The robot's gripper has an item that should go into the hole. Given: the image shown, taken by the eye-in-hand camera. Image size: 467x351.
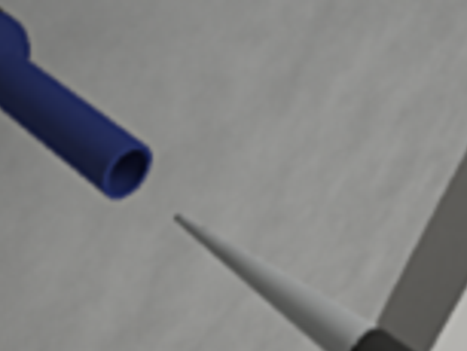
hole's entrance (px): [127, 172]
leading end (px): [177, 216]
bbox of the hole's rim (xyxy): [107, 149, 147, 194]
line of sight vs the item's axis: 54°
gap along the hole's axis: 14 mm
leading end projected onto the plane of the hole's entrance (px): [139, 187]
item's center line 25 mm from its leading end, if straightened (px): [256, 277]
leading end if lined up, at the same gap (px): [166, 201]
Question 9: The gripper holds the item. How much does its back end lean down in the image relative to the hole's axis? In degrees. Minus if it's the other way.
-2
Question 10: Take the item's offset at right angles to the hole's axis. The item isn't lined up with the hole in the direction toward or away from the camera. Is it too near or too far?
Too far
